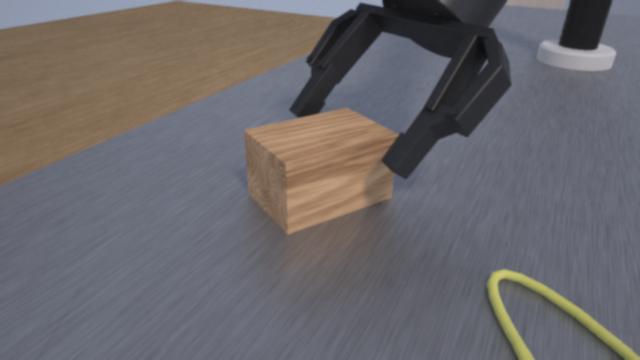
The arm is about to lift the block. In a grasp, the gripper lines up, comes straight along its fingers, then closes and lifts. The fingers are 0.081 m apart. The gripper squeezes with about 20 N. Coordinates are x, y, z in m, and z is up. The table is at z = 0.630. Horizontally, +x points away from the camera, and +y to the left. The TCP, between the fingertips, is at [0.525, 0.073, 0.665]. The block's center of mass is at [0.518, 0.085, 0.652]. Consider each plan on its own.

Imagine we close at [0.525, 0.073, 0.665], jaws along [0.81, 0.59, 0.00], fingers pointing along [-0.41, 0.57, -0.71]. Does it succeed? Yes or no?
Yes

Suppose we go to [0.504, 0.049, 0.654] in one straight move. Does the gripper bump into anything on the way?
Yes

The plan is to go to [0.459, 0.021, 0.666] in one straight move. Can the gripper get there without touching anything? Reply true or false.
false

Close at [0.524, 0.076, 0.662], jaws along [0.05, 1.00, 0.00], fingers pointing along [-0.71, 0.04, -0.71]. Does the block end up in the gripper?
No

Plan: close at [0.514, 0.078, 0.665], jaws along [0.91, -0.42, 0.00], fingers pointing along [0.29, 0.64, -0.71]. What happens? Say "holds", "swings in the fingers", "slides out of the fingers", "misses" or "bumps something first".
bumps something first

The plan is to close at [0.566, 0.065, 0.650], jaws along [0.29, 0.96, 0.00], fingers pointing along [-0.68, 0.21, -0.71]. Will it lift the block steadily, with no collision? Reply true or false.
false
